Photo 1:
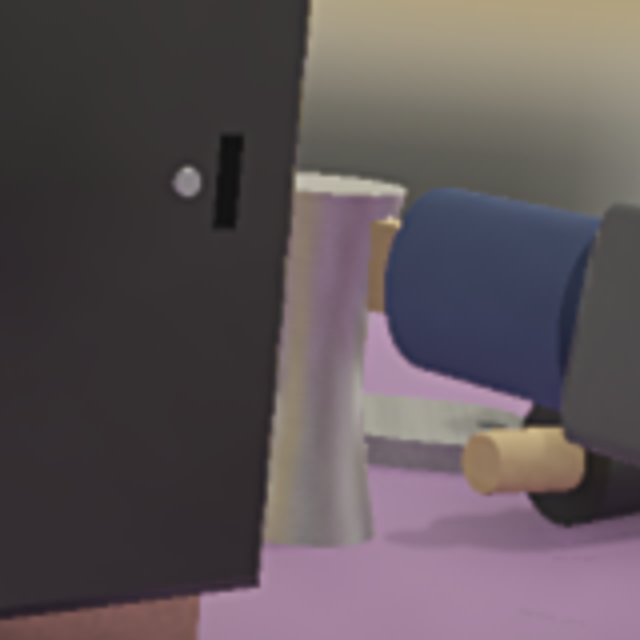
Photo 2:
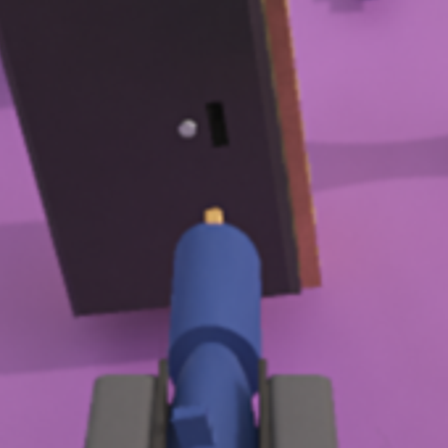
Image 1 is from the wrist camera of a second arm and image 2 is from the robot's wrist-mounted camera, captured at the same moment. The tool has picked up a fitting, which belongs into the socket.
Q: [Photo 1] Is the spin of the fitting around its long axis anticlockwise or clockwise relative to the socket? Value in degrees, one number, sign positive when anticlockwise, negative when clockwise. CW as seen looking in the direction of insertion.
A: 3

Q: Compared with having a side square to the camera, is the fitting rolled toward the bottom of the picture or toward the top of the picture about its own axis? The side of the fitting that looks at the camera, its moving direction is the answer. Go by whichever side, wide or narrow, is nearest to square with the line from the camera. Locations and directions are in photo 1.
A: down
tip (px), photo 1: [375, 264]
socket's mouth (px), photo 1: [228, 181]
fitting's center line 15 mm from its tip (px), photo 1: [535, 303]
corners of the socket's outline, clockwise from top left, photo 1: [220, 133], [244, 133], [236, 229], [212, 229]
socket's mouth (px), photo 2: [217, 124]
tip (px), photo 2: [218, 229]
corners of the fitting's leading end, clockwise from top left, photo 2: [207, 209], [218, 208], [229, 248], [217, 250]
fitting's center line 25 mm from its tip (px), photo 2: [214, 398]
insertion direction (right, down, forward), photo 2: [0.00, -0.49, 0.87]
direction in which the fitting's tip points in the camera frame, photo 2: [0.00, -0.49, 0.87]
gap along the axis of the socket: 17 mm
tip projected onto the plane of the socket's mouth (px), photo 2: [220, 145]
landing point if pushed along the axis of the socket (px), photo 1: [223, 226]
